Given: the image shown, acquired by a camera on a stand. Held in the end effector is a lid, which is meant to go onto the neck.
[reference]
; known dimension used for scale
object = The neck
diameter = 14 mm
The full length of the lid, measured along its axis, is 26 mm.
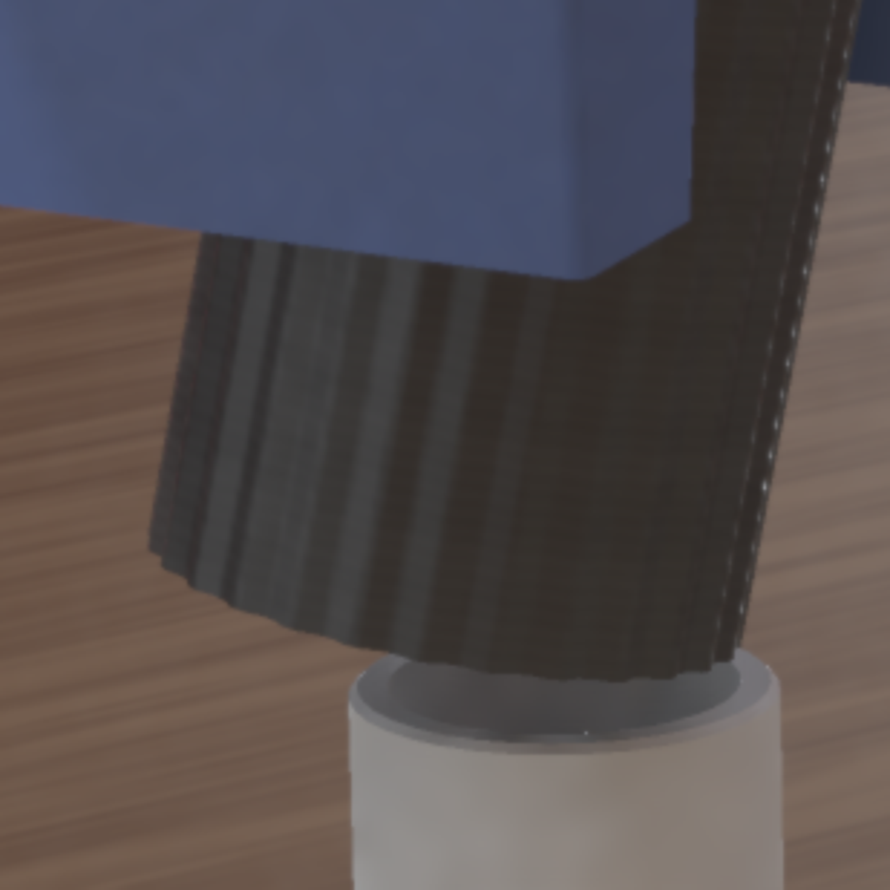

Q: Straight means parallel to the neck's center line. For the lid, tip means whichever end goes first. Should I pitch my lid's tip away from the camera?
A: Yes.
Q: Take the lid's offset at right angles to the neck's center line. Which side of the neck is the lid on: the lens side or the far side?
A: the lens side
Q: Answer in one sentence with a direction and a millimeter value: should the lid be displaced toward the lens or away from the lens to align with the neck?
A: It should be displaced 4 mm away from the lens.
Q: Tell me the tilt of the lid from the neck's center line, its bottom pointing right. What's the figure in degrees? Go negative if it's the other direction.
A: -11
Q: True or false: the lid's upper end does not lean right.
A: false
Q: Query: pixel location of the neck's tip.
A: (564, 681)
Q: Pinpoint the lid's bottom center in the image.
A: (444, 589)
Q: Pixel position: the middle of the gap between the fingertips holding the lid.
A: (502, 113)
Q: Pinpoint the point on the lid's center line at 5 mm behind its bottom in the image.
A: (472, 436)
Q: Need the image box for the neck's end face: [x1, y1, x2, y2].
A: [350, 620, 778, 746]
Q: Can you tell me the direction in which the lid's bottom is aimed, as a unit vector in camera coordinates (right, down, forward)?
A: [-0.18, 0.98, 0.12]
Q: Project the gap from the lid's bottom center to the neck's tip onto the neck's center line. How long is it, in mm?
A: 4 mm
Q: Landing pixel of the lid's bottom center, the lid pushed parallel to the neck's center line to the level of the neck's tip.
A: (447, 725)
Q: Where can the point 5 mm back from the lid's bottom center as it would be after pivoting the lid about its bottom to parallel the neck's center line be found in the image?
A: (440, 435)
